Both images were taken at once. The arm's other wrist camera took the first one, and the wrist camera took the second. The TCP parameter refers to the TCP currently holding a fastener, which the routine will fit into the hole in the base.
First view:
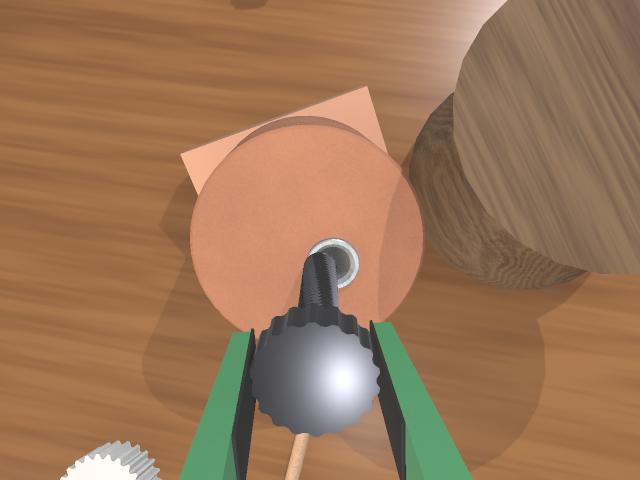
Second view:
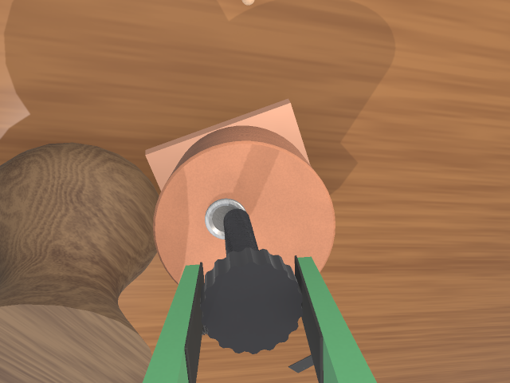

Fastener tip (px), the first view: (320, 267)
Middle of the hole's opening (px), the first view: (333, 265)
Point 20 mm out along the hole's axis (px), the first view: (337, 287)
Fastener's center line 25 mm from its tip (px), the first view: (318, 296)
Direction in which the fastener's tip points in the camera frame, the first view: [0.02, -0.31, 0.95]
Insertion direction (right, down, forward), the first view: [-0.04, -0.30, 0.95]
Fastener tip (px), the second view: (236, 220)
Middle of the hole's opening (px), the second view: (226, 220)
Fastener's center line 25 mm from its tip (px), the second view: (240, 243)
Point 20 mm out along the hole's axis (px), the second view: (225, 238)
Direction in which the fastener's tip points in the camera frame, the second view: [-0.11, -0.28, 0.95]
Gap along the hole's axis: 1 mm
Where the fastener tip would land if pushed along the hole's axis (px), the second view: (236, 219)
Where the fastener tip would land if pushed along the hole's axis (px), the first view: (320, 265)

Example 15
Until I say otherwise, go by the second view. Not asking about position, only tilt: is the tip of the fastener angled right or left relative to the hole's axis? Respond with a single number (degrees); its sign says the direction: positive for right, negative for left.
-4

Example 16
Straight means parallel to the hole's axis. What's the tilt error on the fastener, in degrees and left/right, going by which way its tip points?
4° left

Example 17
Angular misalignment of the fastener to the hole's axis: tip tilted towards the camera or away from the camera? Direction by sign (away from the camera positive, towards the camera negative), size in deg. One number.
1

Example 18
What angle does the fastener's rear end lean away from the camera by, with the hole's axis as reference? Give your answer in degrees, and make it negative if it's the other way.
-1

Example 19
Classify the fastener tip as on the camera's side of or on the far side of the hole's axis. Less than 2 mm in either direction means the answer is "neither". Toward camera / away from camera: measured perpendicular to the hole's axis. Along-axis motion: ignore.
neither

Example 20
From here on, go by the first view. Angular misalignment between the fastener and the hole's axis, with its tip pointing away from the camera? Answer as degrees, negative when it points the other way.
0
